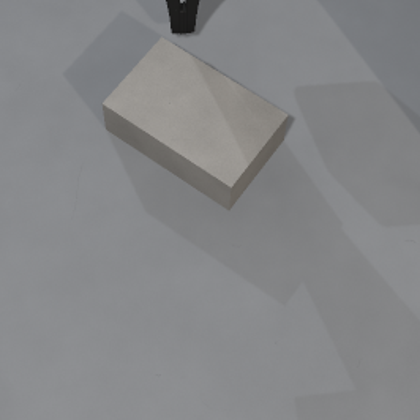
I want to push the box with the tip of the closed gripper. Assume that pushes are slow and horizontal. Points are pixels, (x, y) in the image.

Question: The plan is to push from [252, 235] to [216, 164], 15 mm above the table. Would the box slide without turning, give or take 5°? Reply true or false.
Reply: true
